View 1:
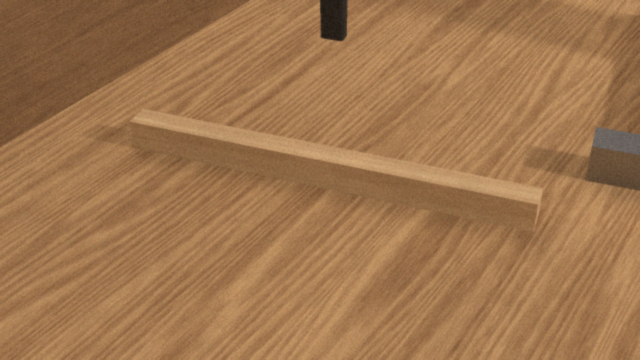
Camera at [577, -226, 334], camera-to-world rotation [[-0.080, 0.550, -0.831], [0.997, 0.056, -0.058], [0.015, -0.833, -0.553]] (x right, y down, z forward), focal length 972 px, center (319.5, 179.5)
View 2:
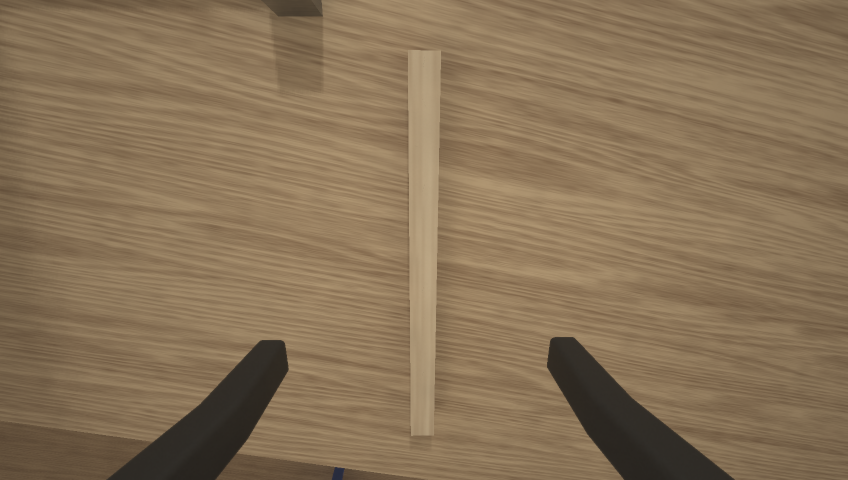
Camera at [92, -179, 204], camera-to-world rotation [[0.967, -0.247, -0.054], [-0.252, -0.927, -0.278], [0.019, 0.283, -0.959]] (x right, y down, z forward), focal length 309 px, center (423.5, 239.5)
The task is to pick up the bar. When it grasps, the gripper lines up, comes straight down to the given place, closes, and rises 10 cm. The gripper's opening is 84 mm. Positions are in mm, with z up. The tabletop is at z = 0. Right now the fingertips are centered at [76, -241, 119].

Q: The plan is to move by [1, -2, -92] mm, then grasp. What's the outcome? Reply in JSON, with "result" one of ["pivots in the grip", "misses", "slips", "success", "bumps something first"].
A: {"result": "misses"}

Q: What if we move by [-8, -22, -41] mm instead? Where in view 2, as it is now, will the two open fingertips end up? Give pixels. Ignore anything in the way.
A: [323, 342] and [501, 340]

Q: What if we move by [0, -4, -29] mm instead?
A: [319, 319] and [521, 317]

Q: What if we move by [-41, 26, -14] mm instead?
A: [163, 295] and [406, 294]

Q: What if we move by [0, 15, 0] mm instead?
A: [268, 316] and [541, 314]

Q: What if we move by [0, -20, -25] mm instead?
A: [329, 357] and [530, 355]

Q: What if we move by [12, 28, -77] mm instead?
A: [346, 214] and [504, 213]

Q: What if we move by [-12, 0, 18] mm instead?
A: [215, 411] and [530, 406]

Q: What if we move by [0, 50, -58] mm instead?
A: [296, 182] and [481, 182]
